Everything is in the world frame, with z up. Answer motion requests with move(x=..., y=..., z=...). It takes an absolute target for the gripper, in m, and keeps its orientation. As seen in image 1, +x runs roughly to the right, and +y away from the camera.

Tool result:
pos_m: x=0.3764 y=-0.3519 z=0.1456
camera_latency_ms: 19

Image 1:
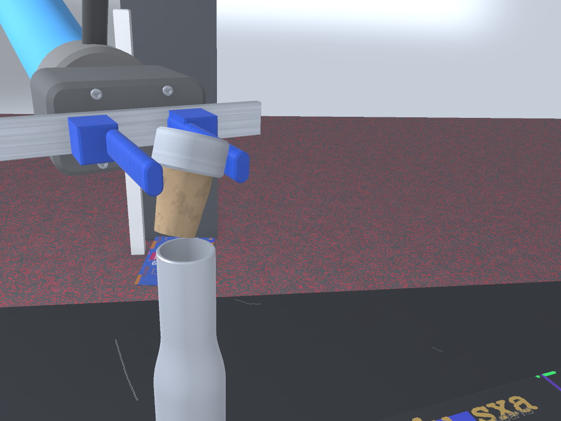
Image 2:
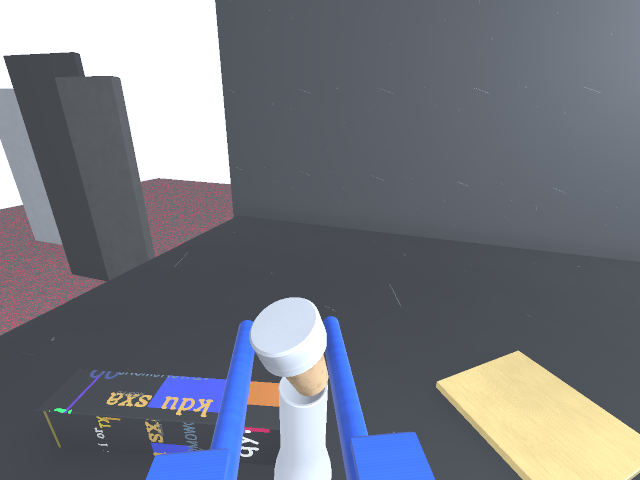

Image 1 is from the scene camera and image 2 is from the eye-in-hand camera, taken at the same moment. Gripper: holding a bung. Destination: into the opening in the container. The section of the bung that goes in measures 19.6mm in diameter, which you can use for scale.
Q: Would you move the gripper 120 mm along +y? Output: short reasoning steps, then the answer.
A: Now at x=0.3764 y=-0.3519 z=0.1456
Move by x=0.0000 y=0.1200 z=0.0000
x: 0.3764 + 0.0000 = 0.3764
y: -0.3519 + 0.1200 = -0.2319
z: 0.1456 + 0.0000 = 0.1456
=> move(x=0.3764, y=-0.2319, z=0.1456)
